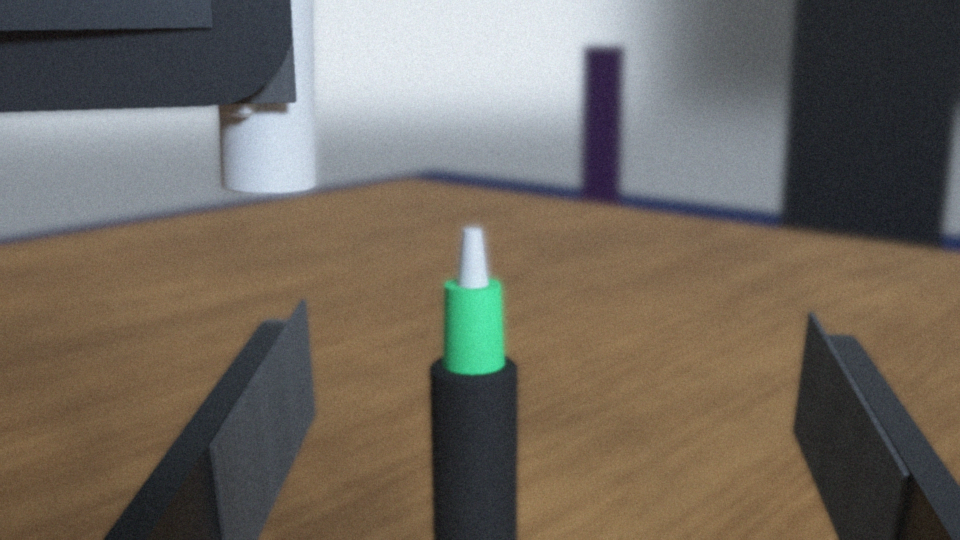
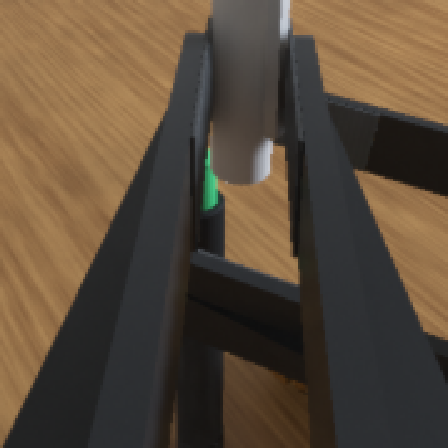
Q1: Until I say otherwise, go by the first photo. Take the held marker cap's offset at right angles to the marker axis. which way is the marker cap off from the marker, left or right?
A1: left
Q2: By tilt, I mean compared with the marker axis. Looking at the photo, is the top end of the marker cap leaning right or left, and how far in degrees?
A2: Right, 2°
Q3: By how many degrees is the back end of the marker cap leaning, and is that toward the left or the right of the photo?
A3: 2°, toward the right.
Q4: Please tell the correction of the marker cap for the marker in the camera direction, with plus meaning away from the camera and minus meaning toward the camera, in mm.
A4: +12 mm
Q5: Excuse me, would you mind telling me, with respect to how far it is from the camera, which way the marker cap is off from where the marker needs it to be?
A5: Too near the camera
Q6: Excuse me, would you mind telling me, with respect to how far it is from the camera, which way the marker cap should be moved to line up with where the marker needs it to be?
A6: Farther from the camera
